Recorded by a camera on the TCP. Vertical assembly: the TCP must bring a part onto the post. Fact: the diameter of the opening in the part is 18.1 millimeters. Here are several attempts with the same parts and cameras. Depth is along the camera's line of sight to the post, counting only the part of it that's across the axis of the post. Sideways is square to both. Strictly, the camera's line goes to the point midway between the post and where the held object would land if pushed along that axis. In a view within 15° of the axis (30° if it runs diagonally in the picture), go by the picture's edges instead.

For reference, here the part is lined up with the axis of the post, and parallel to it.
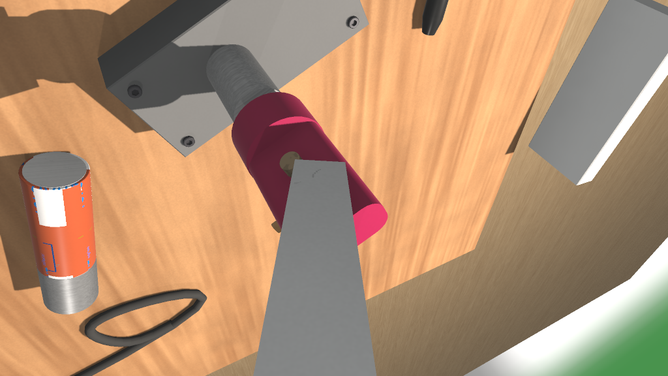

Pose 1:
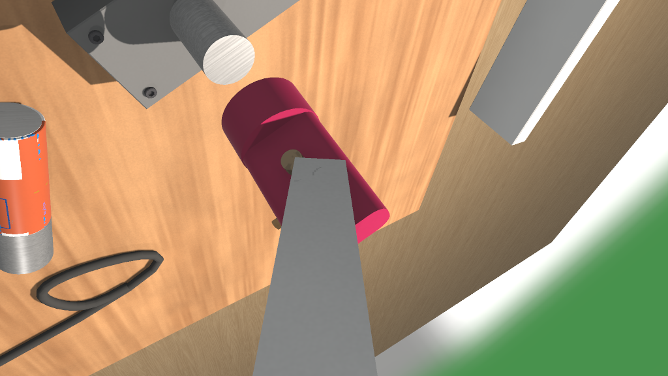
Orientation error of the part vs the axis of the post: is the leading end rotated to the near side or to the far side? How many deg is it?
5 deg to the near side
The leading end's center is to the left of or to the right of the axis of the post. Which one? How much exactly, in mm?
1.9 mm left
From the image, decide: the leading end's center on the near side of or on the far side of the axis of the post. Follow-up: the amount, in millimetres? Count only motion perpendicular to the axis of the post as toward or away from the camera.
1.1 mm to the near side

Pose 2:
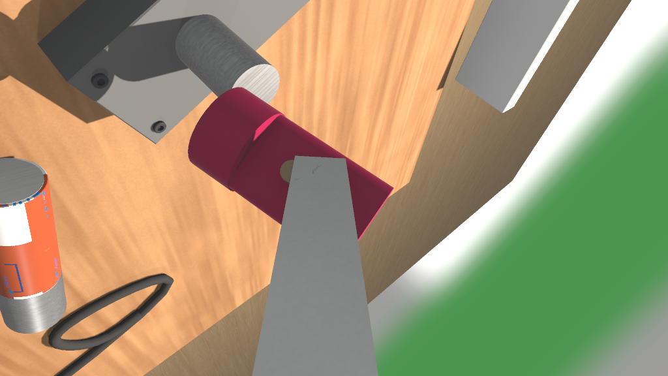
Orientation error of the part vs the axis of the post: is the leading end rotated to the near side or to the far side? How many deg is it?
16 deg to the near side
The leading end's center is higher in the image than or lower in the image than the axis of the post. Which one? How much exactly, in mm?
13.2 mm lower
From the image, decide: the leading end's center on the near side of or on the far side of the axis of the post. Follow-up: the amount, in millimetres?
8.2 mm to the near side

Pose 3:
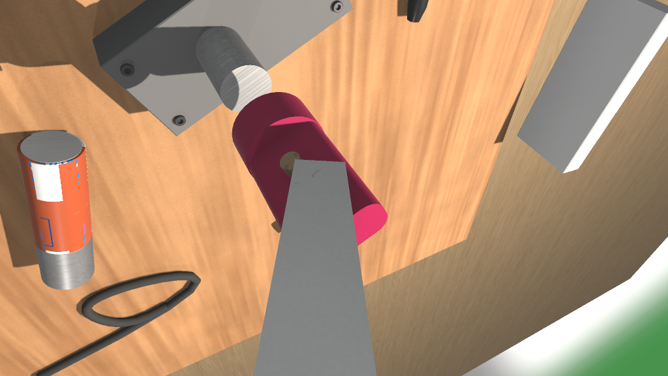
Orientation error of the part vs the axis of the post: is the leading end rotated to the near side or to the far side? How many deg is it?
0 deg
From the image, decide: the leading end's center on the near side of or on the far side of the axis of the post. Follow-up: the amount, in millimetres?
0.6 mm to the far side

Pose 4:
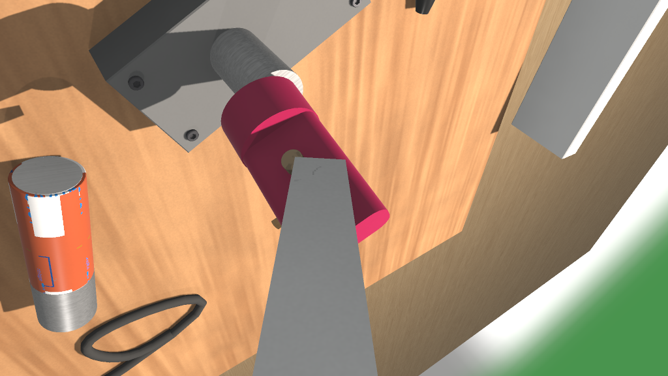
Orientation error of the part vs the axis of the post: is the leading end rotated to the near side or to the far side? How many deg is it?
9 deg to the near side
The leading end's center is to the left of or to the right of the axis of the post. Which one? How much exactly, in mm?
5.7 mm left
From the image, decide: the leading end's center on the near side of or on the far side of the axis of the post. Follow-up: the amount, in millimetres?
3.2 mm to the near side
